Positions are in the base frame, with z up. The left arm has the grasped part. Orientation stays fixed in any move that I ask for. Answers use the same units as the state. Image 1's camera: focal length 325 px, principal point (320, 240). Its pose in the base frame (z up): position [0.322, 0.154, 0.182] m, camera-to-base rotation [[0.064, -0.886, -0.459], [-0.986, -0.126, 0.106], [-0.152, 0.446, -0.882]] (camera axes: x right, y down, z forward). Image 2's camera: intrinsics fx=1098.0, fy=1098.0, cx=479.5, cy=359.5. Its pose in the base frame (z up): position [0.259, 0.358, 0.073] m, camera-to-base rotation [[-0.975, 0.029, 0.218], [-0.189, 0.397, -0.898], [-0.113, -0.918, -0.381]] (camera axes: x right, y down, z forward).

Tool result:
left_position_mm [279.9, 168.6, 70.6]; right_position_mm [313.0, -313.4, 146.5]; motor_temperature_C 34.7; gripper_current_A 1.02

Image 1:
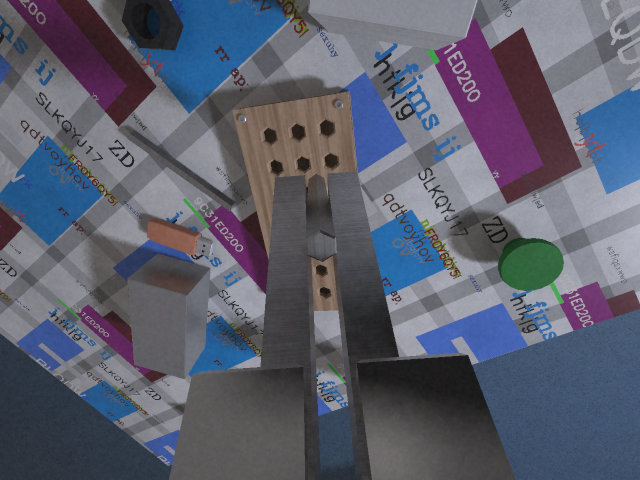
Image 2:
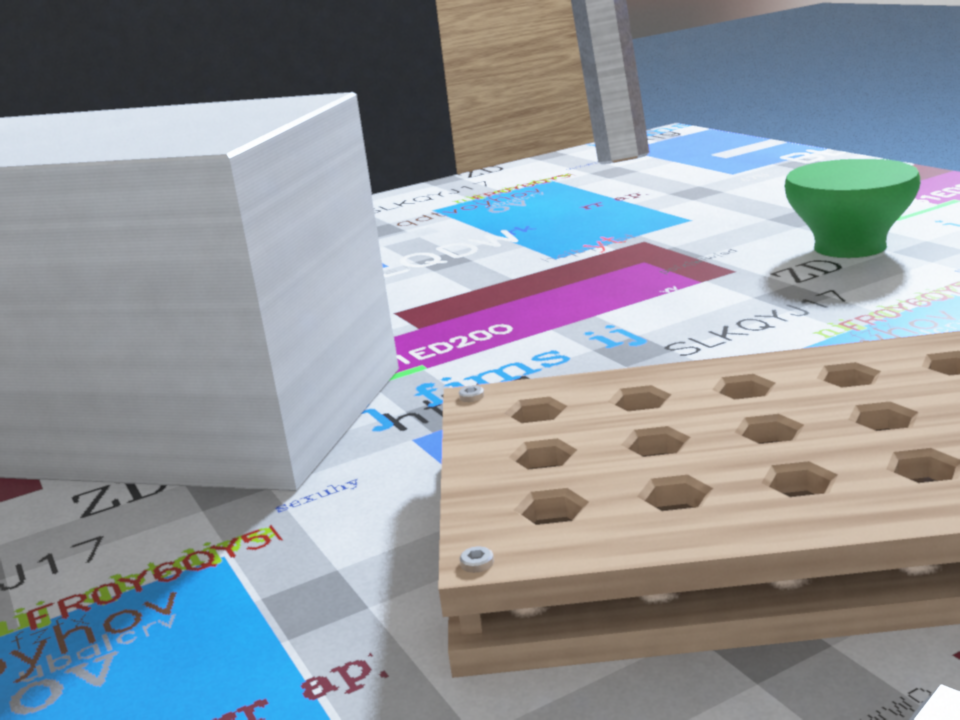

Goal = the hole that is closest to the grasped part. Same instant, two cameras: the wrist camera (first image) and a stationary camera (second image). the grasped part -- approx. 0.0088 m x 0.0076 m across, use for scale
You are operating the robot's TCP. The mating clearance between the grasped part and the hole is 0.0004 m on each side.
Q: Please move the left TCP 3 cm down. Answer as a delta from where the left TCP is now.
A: [0.0, 0.0, -30.0]
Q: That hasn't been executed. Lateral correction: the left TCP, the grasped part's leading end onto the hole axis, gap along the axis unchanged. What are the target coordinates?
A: [280.0, 167.3, 70.6]
